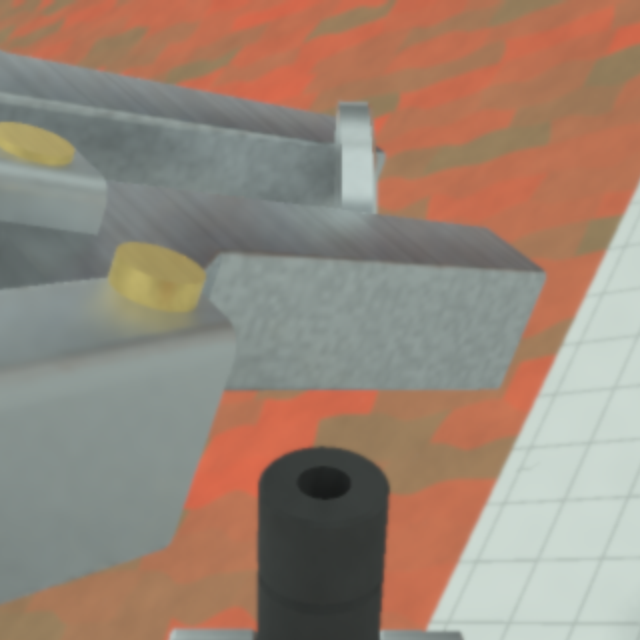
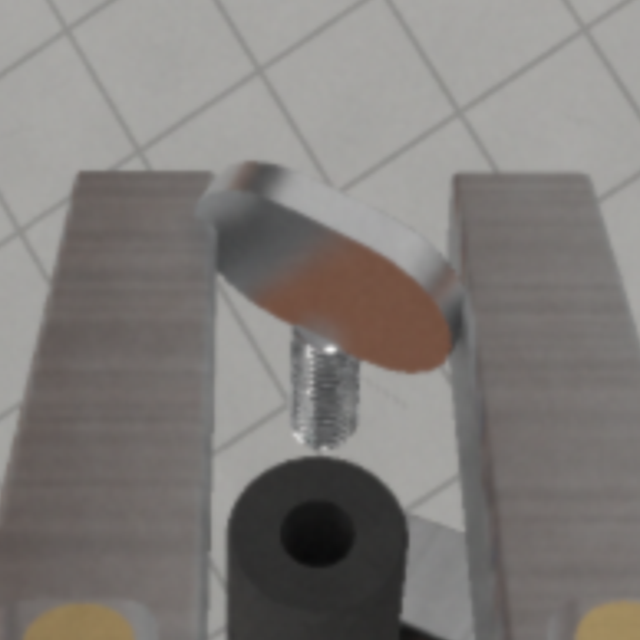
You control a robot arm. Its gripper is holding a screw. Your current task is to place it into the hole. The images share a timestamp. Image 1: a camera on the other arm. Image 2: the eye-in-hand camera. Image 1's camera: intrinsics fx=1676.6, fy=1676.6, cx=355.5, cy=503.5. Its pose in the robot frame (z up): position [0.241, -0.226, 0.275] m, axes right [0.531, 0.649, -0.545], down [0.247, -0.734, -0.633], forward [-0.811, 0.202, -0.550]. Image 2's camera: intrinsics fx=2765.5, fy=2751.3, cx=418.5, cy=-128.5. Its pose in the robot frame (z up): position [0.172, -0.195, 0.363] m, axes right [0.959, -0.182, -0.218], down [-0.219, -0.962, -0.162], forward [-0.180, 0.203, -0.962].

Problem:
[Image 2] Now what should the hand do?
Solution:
Shift the screw 1.6 mm toward the camera. Then guide it straight in.

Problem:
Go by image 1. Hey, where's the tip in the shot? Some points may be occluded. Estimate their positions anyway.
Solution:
(346, 374)

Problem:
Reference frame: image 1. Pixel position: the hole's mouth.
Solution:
(324, 482)

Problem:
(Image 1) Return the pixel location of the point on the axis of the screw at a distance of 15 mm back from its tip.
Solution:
(353, 201)

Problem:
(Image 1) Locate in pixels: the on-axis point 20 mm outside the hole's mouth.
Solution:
(332, 268)

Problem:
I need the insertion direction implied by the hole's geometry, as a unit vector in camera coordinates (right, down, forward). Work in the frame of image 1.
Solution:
[-0.04, 0.78, 0.62]

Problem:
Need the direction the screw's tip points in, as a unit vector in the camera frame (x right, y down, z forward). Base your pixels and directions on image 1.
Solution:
[-0.04, 0.78, 0.62]

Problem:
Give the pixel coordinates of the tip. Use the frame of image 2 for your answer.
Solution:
(323, 421)

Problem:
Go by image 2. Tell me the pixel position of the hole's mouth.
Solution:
(317, 533)

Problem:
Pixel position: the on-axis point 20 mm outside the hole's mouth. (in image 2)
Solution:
(327, 352)

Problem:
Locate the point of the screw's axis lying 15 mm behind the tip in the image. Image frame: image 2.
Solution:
(331, 273)

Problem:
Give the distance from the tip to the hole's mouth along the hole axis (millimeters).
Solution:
10.1

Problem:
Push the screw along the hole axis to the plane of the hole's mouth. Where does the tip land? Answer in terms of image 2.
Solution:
(318, 509)

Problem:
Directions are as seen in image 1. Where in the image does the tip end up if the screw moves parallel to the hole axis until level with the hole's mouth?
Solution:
(341, 477)
